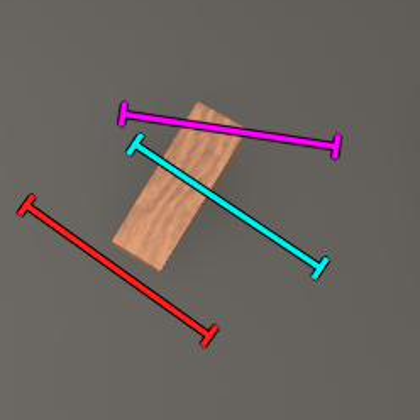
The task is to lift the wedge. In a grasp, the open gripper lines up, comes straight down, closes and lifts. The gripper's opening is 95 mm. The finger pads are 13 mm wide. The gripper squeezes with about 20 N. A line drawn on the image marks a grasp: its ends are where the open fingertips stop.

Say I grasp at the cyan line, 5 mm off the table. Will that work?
Yes.
